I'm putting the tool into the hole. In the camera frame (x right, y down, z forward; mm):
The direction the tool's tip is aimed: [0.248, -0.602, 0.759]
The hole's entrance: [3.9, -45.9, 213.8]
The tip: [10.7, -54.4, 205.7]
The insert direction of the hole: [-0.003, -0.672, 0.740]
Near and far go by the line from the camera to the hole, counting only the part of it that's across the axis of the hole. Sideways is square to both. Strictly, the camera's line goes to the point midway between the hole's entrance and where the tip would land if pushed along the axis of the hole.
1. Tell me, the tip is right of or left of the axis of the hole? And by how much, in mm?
right, 8 mm
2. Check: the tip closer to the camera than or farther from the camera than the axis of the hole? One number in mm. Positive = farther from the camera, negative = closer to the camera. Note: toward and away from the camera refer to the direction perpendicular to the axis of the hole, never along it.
-11
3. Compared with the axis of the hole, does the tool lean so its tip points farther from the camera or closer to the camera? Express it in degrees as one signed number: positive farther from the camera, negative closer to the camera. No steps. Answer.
4.9
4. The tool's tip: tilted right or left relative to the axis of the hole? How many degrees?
right, 14.2°
